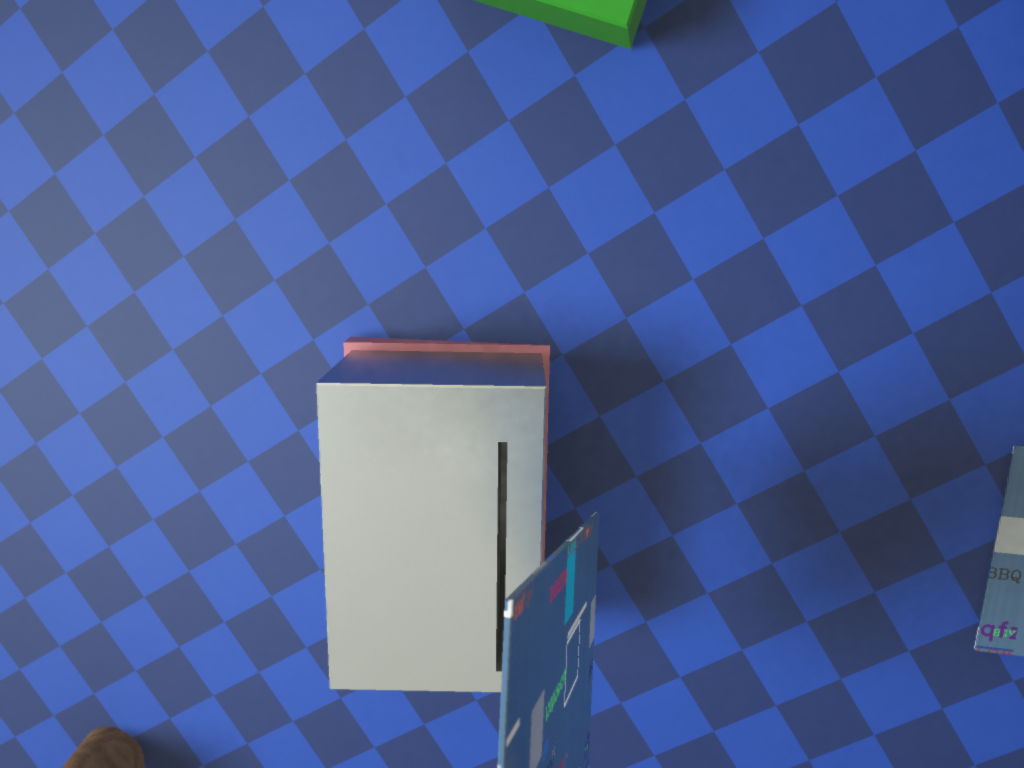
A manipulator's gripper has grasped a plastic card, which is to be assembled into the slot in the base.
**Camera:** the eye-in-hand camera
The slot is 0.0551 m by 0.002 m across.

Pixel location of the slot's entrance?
(501, 561)

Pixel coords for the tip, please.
(592, 637)

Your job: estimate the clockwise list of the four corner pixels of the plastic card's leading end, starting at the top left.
(595, 518), (599, 518), (589, 757), (584, 757)

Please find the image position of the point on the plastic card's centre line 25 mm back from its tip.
(575, 673)

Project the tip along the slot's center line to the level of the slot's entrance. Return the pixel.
(589, 619)

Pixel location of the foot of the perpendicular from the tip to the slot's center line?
(500, 576)

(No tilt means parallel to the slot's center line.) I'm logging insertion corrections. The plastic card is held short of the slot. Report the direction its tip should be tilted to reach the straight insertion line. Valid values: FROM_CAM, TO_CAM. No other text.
TO_CAM

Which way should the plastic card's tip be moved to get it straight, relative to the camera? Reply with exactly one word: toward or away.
toward

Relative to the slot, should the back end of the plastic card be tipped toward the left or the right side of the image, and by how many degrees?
Toward the right side, 11 degrees

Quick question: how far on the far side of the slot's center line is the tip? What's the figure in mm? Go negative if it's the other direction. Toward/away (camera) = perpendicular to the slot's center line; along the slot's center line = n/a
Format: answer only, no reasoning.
15.6
